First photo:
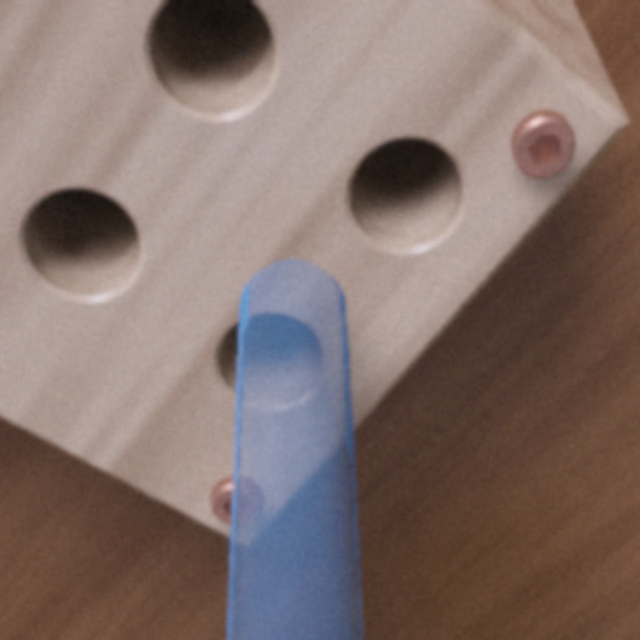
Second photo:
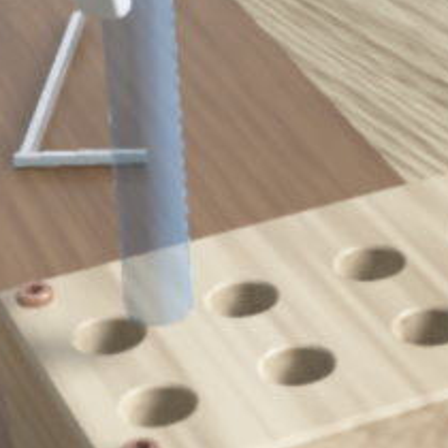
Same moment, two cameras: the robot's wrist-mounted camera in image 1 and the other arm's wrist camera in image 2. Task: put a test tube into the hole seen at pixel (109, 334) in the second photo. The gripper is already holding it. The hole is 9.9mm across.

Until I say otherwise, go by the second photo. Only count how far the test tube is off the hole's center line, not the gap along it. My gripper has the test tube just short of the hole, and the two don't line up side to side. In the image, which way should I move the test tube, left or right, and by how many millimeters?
Left, 7 mm
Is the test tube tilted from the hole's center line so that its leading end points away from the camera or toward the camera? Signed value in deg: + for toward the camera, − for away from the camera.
3
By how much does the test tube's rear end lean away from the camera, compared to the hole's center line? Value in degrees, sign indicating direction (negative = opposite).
3
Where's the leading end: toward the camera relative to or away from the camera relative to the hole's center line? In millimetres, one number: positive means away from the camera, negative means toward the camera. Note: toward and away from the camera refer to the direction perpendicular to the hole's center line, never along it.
-8
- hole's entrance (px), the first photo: (271, 363)
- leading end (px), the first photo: (293, 304)
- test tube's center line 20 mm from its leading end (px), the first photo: (294, 445)
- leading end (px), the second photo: (159, 312)
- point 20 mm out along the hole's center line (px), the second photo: (92, 208)
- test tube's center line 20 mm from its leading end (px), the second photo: (149, 177)
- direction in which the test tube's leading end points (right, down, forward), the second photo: [0.03, 0.89, 0.45]
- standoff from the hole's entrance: 7 mm
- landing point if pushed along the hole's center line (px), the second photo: (164, 356)
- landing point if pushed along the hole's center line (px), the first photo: (288, 261)
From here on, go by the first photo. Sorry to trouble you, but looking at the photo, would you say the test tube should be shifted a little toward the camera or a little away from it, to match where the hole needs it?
away
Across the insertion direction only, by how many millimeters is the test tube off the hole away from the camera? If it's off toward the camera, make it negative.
-10 mm
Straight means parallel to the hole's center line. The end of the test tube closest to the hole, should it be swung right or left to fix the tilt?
It should be swung left.
